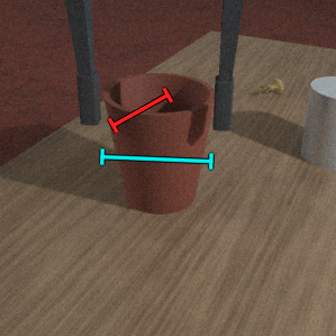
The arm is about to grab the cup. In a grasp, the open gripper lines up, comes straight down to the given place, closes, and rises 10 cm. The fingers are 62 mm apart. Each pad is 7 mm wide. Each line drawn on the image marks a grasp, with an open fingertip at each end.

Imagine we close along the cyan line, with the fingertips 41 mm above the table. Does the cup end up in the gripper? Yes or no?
No
